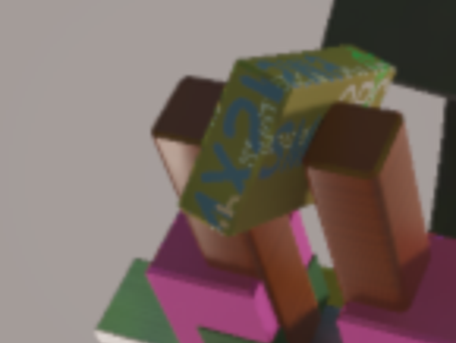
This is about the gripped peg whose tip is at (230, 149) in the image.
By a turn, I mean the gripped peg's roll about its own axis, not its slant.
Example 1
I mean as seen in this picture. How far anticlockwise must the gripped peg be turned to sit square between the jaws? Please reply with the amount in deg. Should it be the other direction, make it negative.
+17
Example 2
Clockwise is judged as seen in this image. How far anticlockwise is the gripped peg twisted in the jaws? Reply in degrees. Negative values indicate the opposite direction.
-17
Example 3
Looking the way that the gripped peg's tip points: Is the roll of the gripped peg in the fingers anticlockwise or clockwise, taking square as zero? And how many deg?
Anticlockwise, 17°
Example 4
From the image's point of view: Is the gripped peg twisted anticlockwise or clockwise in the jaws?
Clockwise
